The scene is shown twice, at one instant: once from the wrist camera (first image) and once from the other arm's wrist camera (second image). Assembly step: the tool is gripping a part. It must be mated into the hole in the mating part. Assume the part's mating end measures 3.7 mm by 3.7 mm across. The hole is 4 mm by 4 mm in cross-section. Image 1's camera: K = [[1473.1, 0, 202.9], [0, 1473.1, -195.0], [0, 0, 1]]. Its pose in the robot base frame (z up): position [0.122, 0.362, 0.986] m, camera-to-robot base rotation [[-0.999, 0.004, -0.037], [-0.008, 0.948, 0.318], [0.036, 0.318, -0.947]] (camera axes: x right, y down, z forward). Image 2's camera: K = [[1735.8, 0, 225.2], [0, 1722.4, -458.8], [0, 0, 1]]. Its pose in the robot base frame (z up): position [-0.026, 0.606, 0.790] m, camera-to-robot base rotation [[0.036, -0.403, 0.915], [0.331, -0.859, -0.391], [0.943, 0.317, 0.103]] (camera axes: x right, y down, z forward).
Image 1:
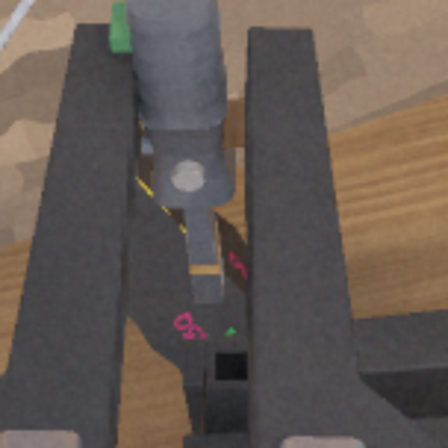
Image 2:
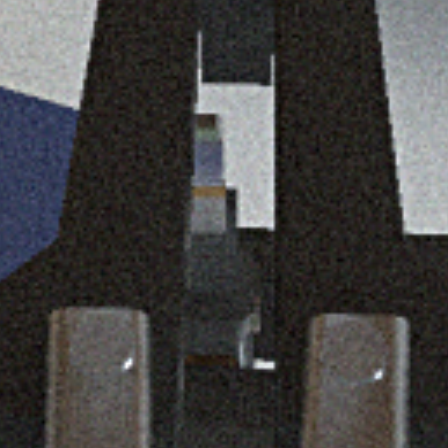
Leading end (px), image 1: (210, 296)
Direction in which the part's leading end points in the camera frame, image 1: [0.08, 0.79, 0.61]
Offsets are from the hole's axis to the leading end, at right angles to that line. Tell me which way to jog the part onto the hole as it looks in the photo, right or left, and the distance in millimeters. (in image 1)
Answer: Right, 3.2 millimeters
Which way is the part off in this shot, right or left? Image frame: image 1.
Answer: It's off to the left.
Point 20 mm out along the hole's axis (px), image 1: (236, 274)
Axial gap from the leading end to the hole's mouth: 10.6 mm
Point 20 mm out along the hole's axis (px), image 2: (235, 211)
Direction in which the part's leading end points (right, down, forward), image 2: [0.00, -0.87, -0.49]
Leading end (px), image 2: (206, 121)
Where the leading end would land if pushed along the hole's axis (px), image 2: (207, 40)
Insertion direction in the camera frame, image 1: [-0.02, 0.79, 0.61]
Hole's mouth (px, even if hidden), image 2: (237, 60)
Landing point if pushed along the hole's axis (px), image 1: (208, 343)
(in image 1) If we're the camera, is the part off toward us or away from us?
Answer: away from us
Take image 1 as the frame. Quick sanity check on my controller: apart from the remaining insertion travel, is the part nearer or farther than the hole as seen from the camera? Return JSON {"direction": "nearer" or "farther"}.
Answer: {"direction": "farther"}
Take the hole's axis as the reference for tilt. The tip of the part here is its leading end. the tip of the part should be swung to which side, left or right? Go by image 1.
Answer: left
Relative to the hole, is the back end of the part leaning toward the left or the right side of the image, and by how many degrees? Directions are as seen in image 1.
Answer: Toward the left side, 6 degrees
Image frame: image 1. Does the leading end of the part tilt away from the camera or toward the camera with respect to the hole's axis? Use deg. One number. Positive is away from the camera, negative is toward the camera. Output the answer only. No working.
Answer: 1
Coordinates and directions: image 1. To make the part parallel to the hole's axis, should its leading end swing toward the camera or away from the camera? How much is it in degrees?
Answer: 1° toward
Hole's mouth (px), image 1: (231, 365)
